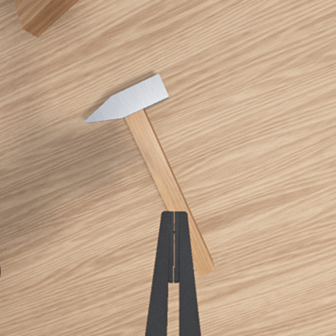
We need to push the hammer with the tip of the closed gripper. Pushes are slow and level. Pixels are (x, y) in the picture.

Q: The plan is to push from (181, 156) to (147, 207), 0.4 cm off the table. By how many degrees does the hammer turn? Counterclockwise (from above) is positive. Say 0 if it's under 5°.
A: -25
